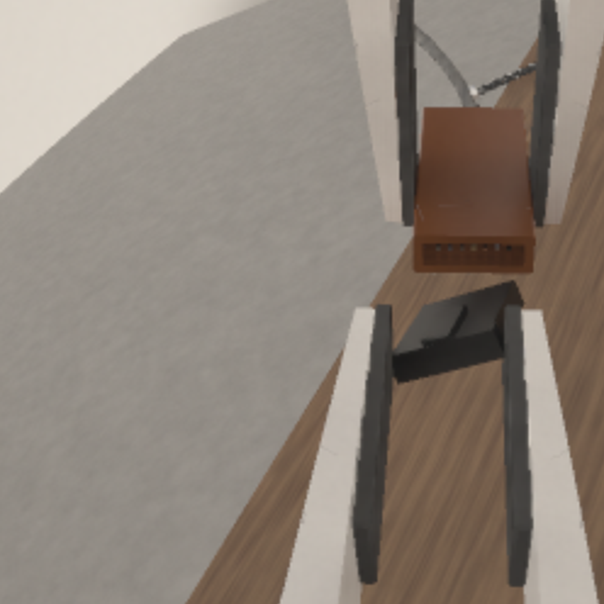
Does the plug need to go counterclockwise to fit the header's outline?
No

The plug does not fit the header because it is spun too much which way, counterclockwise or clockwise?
counterclockwise

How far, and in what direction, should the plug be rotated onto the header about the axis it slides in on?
27 degrees clockwise

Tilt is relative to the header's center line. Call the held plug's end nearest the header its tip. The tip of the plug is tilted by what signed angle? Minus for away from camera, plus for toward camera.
-14°

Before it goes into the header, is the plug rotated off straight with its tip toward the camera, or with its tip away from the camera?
It's rotated with its tip away from the camera.

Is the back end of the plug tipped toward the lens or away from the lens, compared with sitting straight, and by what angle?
Toward the lens, 14°

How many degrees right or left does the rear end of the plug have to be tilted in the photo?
14° right.

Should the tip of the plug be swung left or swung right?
It should be swung left.

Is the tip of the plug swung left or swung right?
It's swung right.

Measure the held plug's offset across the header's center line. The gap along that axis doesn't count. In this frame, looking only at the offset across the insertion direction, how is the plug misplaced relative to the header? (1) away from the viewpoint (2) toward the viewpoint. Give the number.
1

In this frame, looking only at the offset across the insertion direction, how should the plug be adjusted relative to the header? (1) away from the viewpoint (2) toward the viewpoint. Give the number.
2

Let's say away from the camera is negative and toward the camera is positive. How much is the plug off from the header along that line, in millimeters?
-4.7 mm

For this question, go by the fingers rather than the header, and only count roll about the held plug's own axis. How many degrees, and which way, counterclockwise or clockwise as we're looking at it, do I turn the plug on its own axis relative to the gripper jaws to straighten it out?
25 degrees clockwise

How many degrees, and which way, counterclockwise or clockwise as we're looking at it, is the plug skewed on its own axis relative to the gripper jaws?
25 degrees counterclockwise
